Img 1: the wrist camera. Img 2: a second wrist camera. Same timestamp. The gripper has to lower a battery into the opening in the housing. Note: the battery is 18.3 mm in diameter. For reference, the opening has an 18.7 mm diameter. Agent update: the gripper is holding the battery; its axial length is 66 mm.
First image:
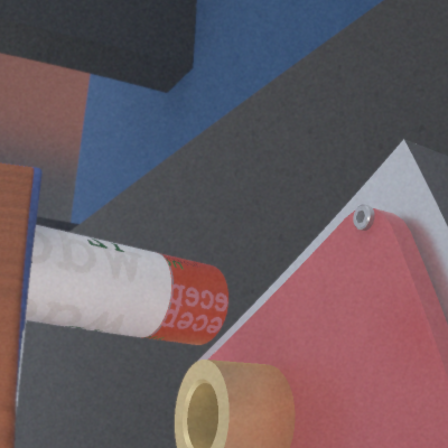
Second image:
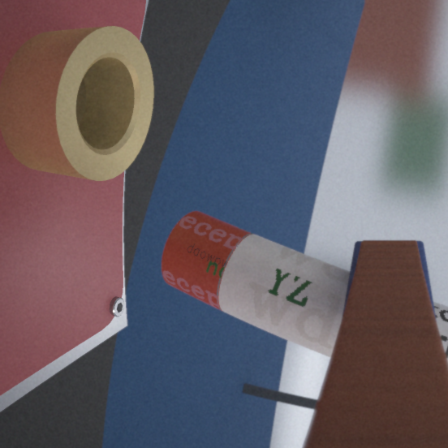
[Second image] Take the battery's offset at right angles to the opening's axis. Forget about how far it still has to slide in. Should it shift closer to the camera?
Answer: Yes
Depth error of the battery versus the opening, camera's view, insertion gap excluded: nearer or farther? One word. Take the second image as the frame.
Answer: farther
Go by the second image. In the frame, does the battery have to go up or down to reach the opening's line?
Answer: It has to go up in the frame.
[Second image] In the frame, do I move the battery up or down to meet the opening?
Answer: up
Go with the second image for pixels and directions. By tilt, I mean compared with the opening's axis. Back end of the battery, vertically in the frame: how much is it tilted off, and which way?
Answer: 11°, down
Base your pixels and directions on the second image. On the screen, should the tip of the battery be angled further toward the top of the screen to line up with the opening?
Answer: No
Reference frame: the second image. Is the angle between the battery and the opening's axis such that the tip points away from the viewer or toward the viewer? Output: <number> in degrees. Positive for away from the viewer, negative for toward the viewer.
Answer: 3
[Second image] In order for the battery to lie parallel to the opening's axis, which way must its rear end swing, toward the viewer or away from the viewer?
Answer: away
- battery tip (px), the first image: (203,305)
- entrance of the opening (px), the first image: (199,417)
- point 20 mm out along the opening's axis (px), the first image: (128,413)
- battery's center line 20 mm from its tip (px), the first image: (128,291)
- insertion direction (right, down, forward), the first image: [0.93, 0.16, 0.32]
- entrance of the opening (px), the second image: (110,103)
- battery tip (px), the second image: (184,248)
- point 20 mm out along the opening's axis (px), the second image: (191,109)
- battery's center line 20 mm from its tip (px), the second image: (258,281)
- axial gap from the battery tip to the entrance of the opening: 12.2 mm
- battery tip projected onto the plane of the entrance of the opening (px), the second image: (142,238)
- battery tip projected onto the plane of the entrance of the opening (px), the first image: (249,310)
